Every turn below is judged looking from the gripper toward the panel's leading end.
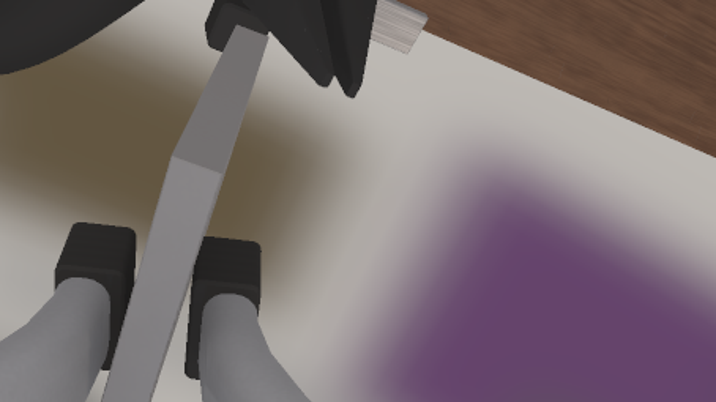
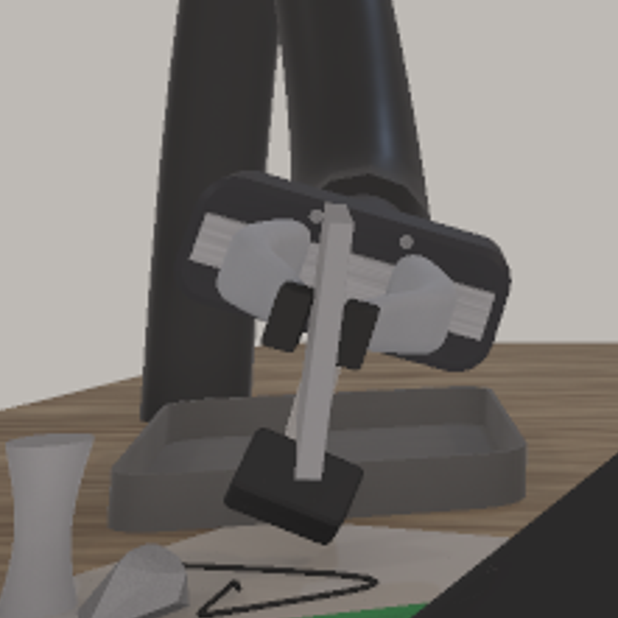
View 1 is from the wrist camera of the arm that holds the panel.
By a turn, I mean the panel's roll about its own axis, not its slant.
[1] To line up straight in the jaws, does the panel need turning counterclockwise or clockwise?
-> Counterclockwise
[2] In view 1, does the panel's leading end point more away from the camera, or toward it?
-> Away
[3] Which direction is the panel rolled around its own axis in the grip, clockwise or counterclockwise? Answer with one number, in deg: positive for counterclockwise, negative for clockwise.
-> -12
